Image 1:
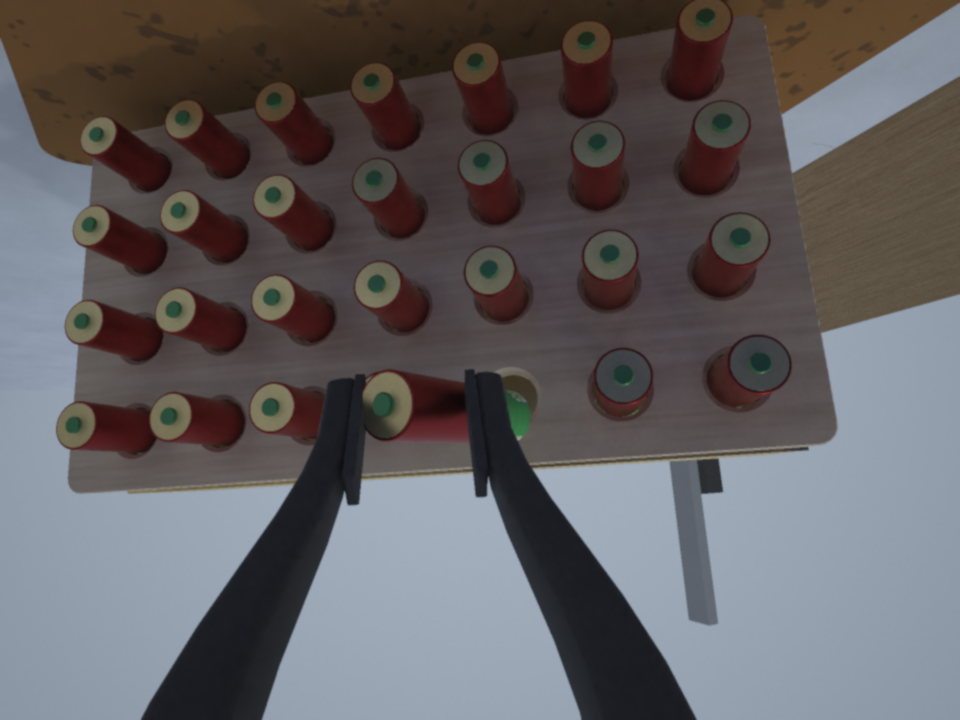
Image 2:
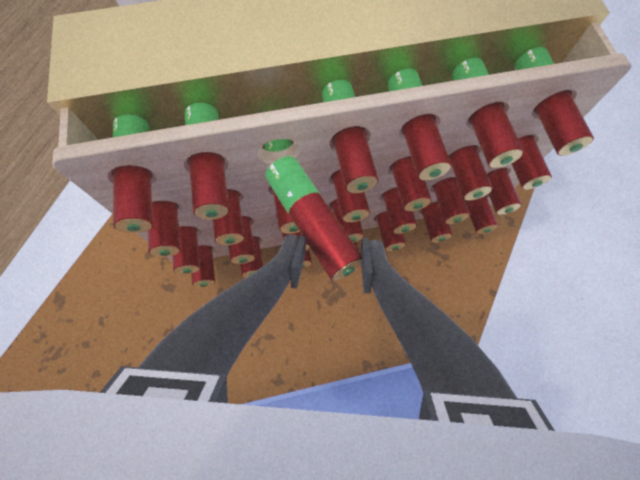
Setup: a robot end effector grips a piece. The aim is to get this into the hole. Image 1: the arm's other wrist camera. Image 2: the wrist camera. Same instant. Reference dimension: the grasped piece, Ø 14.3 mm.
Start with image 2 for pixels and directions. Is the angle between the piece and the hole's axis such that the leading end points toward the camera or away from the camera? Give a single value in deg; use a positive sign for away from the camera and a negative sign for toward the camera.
1
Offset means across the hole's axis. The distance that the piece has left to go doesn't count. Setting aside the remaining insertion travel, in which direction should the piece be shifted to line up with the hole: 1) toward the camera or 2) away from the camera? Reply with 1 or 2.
2
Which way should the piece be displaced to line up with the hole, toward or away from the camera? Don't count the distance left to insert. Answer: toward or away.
away
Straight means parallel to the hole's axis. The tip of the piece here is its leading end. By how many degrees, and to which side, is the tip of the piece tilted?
20° to the left
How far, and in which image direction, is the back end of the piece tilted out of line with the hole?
20° to the right
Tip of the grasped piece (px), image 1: [507, 417]
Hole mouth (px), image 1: [510, 398]
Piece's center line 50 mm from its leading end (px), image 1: [385, 405]
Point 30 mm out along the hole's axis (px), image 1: [492, 382]
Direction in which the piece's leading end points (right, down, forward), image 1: [0.52, 0.13, 0.85]
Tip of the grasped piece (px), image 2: [280, 168]
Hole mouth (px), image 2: [279, 152]
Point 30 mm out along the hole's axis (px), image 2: [290, 214]
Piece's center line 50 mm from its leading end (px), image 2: [347, 270]
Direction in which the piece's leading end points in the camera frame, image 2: [-0.52, -0.79, 0.32]
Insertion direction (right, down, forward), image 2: [-0.19, -0.92, 0.35]
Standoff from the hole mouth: 12 mm
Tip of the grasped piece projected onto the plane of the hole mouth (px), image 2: [276, 143]
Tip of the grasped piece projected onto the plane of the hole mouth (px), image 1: [513, 421]
